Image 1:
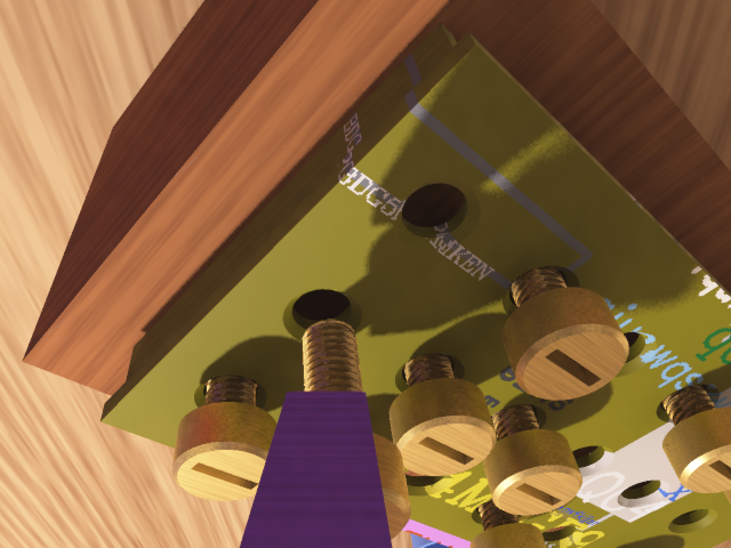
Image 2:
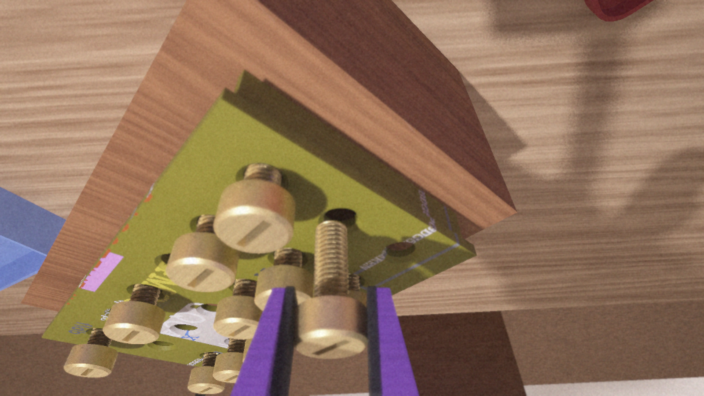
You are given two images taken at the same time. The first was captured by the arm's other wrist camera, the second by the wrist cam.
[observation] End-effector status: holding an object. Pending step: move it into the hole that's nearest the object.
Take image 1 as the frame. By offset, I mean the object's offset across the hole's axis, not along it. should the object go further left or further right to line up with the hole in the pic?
further left
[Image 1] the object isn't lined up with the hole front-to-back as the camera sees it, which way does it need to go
forward, toward the camera
